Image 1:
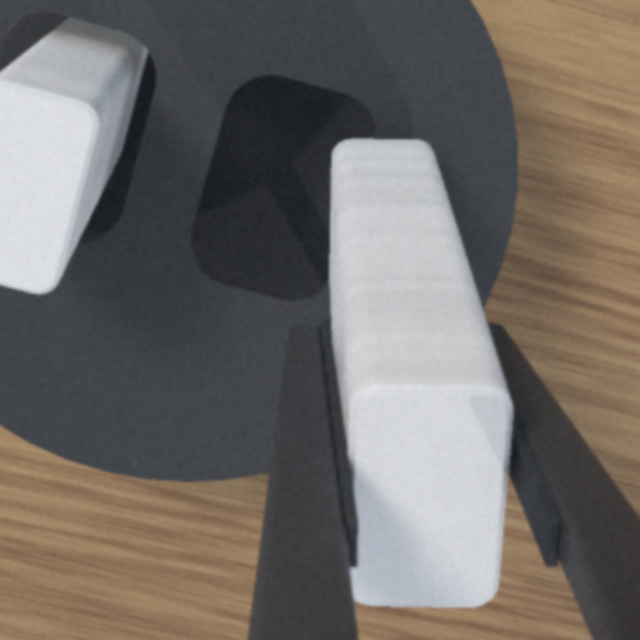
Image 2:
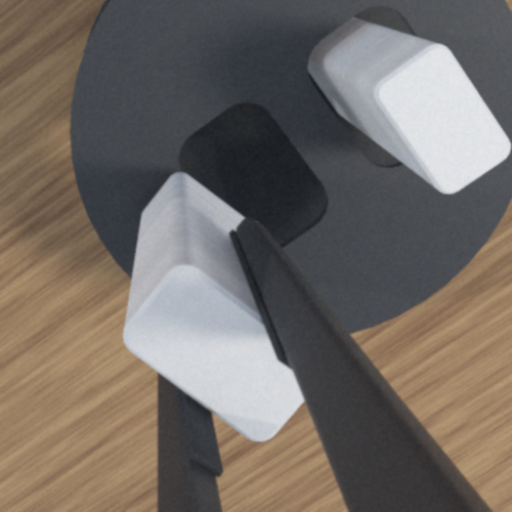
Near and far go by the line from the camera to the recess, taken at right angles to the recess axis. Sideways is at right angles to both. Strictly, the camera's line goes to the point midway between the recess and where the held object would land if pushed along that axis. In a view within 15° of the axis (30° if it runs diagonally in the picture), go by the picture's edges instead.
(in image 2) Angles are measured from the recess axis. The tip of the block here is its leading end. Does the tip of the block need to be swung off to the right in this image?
No.
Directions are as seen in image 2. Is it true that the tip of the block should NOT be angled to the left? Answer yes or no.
no
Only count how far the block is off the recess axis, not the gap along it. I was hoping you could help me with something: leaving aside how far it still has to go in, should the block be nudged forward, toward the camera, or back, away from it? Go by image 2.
forward
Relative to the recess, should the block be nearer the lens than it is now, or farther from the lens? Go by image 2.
Nearer
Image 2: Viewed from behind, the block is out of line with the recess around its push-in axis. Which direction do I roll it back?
Clockwise
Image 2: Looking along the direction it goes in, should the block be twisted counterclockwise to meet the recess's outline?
No.
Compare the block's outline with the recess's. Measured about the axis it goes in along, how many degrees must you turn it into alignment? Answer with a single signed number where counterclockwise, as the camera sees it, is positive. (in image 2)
-16 degrees
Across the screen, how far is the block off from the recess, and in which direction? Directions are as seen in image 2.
12.5 mm to the left
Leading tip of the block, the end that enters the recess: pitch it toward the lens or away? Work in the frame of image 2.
Toward the lens
